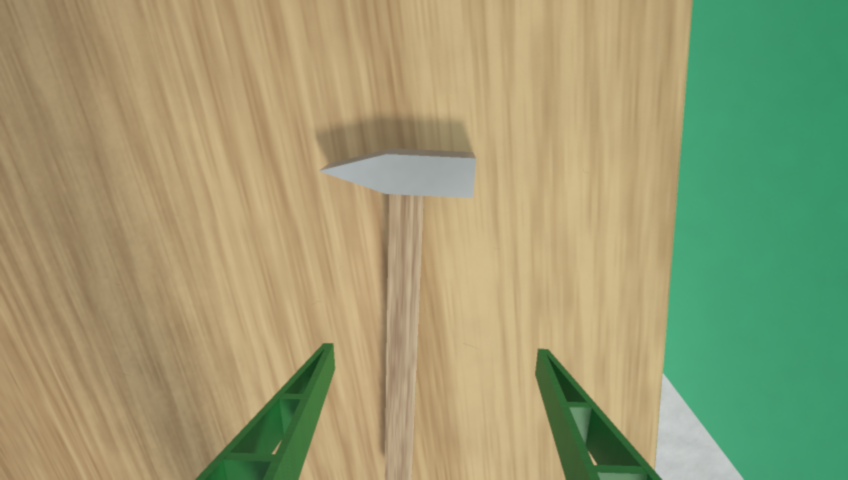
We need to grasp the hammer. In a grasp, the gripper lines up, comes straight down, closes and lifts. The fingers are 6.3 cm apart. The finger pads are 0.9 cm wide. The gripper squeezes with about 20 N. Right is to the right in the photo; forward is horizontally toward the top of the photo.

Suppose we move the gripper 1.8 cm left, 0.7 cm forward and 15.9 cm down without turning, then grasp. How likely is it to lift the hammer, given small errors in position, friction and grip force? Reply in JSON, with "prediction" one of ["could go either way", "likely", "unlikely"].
{"prediction": "could go either way"}

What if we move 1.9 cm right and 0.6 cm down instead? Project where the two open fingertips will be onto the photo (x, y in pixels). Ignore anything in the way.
[396, 346] and [591, 351]

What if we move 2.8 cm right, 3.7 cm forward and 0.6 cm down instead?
[424, 240] and [639, 245]

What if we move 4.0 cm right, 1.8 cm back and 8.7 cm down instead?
[453, 287] and [578, 289]

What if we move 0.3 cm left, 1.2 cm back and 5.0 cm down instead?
[354, 310] and [501, 313]
